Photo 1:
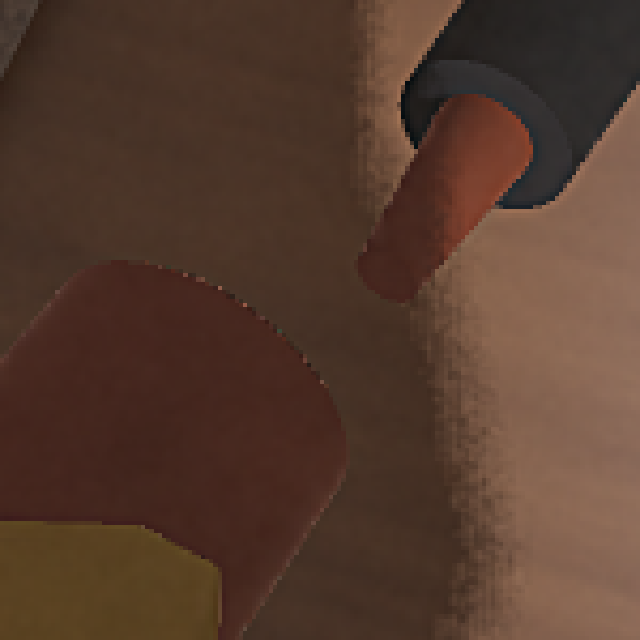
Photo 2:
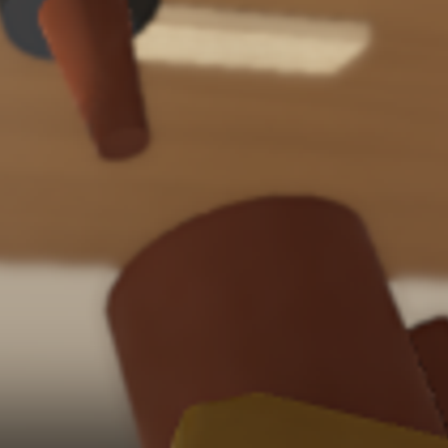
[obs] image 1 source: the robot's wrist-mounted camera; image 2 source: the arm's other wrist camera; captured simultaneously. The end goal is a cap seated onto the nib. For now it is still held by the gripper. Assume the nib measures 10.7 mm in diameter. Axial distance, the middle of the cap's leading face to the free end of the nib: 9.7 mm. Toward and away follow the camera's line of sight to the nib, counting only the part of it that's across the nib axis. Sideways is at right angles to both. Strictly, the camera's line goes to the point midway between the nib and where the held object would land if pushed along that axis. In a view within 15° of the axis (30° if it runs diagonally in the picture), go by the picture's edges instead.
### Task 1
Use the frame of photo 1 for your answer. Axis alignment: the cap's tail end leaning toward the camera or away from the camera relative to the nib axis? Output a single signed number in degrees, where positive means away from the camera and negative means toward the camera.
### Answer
0
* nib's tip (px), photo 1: [386, 276]
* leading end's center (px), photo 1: [201, 385]
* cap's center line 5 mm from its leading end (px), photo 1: [140, 467]
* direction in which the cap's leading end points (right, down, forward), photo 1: [0.45, -0.58, 0.68]
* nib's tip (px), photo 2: [124, 145]
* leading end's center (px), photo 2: [239, 272]
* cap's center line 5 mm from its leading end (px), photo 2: [264, 347]
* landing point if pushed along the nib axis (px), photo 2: [195, 139]
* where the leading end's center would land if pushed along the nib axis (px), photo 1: [307, 243]
